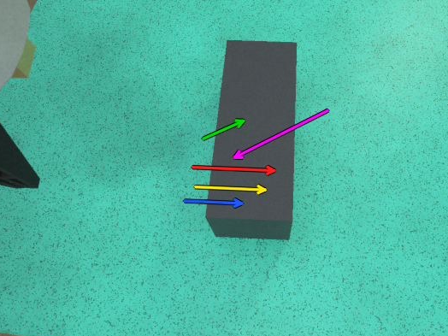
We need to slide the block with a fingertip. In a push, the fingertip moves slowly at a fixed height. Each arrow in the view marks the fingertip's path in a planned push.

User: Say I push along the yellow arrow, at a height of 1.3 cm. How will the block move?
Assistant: It slides, and turns counterclockwise by about 30° (seen from above).
